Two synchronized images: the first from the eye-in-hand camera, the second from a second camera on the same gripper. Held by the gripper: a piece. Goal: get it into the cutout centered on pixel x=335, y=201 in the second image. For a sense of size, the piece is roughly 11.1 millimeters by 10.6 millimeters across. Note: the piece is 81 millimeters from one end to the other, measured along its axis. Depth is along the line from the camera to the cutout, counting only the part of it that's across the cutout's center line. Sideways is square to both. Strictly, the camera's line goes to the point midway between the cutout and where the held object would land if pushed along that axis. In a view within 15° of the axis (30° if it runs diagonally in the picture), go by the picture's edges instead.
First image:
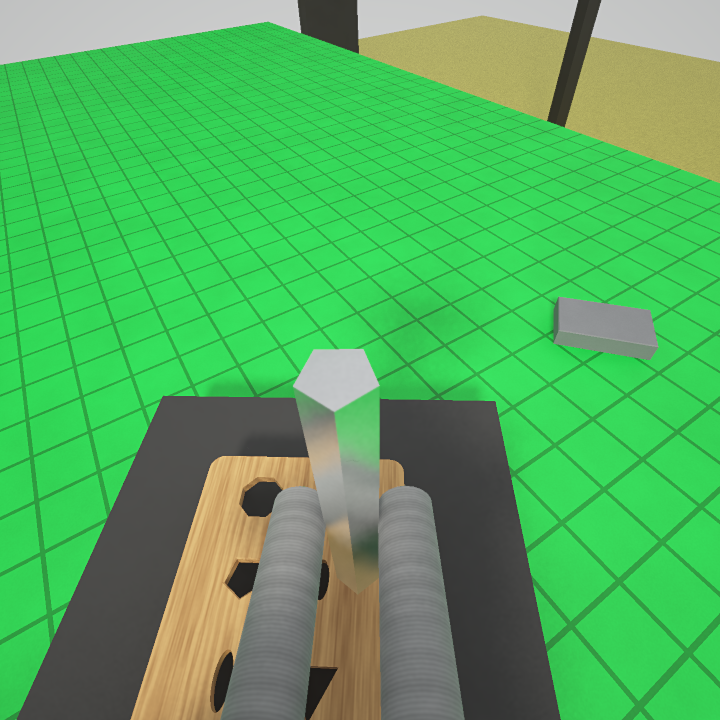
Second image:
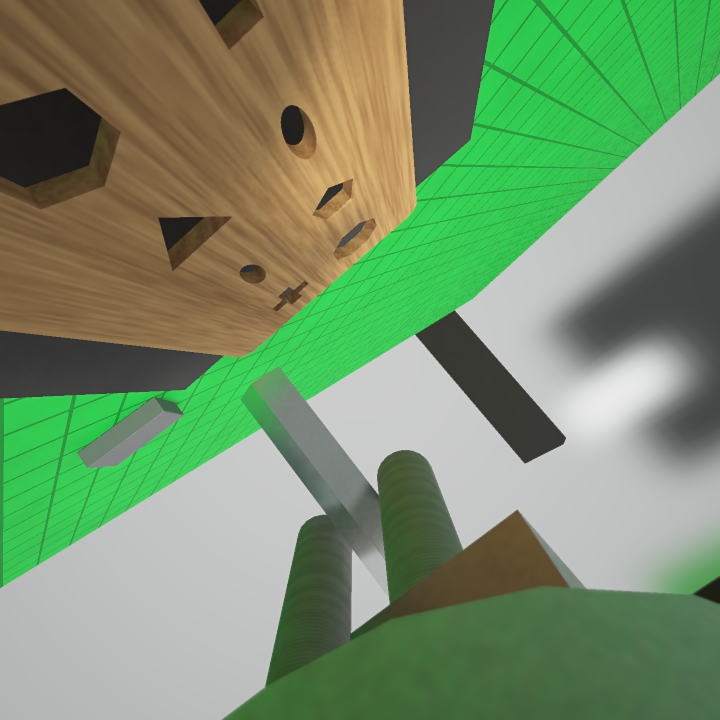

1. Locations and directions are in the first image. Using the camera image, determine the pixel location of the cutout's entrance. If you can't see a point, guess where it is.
[244, 576]

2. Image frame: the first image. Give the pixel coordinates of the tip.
[358, 570]

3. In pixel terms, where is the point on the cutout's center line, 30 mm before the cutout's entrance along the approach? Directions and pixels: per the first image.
[217, 540]

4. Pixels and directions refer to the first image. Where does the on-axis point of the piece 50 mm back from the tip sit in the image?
[348, 483]

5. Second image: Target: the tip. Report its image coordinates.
[262, 382]

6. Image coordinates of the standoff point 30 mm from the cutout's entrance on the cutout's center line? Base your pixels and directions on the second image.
[423, 303]

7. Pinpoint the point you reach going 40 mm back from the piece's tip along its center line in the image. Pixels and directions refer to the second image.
[380, 536]

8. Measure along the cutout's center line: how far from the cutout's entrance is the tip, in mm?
21.3 mm

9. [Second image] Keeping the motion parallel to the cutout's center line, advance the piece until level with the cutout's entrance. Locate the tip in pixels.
[205, 308]

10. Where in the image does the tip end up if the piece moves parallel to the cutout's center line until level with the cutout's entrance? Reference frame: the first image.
[360, 592]
